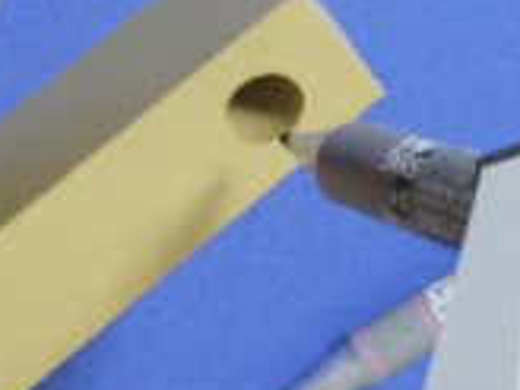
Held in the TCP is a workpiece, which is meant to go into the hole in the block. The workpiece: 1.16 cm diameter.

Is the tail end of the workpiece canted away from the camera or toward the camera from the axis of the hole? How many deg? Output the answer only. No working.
Toward, 14°

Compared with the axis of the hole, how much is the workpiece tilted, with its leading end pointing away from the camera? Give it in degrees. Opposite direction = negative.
14

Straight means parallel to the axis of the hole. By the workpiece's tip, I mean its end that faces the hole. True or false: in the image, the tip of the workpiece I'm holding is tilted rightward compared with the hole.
False

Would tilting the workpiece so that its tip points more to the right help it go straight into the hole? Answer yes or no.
yes

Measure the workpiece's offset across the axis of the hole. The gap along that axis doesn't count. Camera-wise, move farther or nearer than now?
Farther
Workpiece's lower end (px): (281, 138)
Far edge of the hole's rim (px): (280, 138)
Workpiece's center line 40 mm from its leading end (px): (414, 183)
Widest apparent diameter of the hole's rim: 84 px
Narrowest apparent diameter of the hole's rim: 67 px
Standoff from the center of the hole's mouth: 11 mm
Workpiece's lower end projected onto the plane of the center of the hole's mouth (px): (263, 103)
